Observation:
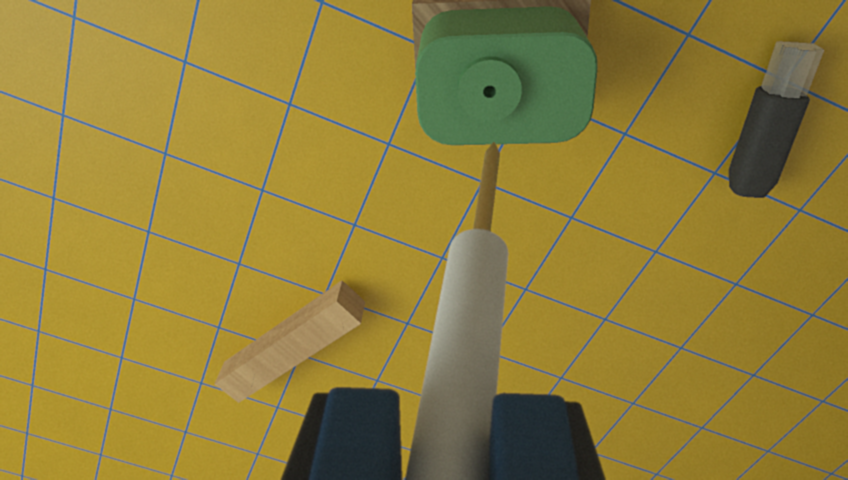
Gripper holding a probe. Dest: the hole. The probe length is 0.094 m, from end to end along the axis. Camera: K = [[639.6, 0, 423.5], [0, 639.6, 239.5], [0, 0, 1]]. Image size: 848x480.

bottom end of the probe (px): x=494, y=142
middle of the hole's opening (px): x=489, y=91
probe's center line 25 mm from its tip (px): x=484, y=211
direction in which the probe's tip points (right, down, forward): [0.15, -0.63, 0.76]
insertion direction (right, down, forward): [0.05, -0.53, 0.84]
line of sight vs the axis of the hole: 19 degrees
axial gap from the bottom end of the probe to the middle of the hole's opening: 41 mm
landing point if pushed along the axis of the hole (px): x=487, y=80
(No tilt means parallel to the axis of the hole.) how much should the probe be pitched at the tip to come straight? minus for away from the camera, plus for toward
-6°
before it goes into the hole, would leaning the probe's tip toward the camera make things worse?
yes
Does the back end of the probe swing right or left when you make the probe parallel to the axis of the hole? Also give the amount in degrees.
right, 7 degrees
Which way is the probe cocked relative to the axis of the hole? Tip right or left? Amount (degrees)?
right, 7 degrees
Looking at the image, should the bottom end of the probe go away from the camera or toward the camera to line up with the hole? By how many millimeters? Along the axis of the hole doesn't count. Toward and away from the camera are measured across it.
away, 3 mm
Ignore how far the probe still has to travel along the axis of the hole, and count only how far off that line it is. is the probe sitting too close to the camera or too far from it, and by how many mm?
too close to the camera, 3 mm
